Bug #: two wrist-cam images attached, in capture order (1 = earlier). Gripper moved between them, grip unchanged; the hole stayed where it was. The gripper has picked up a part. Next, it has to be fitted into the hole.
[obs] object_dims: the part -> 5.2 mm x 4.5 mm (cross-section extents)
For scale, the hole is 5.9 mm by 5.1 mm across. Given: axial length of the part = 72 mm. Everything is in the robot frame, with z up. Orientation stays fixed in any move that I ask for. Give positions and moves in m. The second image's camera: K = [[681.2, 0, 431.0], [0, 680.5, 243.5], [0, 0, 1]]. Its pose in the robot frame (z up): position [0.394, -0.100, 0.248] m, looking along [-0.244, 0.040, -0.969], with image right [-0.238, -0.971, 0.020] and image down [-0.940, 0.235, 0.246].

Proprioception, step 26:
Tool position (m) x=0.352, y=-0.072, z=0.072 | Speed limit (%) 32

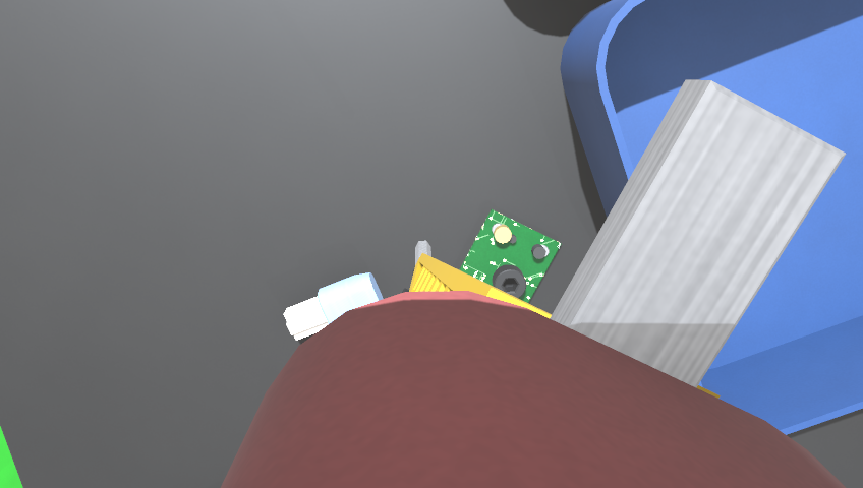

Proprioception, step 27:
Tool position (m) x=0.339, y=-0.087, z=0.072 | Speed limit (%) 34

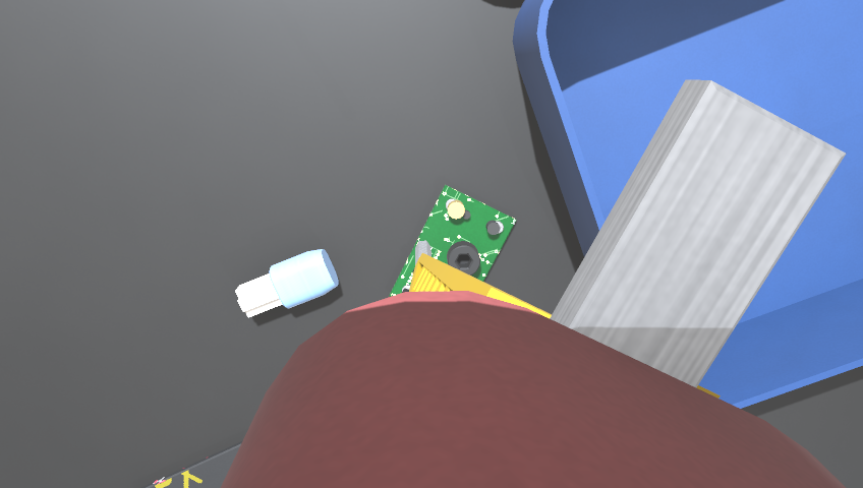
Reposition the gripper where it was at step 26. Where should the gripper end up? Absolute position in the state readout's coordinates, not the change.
x=0.352, y=-0.072, z=0.072

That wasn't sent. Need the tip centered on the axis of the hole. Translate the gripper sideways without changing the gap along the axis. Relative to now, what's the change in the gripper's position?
x=-0.016, y=-0.012, z=0.000

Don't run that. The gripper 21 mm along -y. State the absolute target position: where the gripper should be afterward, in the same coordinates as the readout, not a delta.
x=0.339, y=-0.108, z=0.072
